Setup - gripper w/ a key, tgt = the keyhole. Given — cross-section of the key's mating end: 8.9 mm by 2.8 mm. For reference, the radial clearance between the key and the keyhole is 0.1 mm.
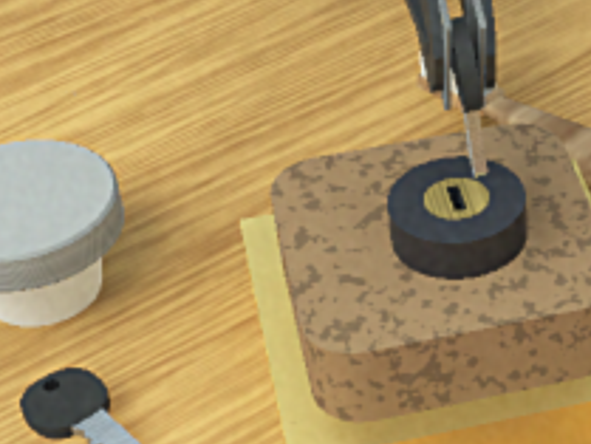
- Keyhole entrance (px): [456, 198]
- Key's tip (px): [479, 172]
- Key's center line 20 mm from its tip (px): [468, 97]
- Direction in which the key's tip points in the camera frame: [0.06, 0.76, 0.65]
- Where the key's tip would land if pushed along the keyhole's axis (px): [482, 210]

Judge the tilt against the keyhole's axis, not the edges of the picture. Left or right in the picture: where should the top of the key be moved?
Right

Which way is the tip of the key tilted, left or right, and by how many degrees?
Right, 3 degrees

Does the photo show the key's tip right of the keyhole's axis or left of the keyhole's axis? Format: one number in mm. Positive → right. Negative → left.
+5.6

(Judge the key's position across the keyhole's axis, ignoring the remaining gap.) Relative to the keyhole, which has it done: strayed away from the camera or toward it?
toward

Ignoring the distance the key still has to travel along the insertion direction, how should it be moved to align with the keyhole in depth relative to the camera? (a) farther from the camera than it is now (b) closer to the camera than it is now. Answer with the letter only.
a

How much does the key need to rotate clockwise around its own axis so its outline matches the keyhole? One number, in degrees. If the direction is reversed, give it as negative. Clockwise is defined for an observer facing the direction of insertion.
-3
